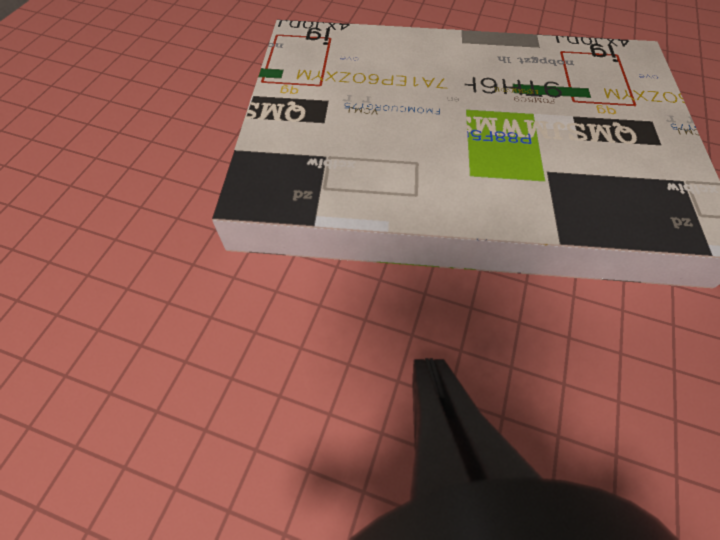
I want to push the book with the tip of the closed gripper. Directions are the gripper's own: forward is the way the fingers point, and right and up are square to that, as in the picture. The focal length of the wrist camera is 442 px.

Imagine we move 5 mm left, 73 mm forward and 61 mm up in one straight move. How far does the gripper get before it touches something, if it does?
About 46 mm

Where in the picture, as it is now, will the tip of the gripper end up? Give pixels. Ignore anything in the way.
[398, 147]

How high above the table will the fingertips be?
16 mm
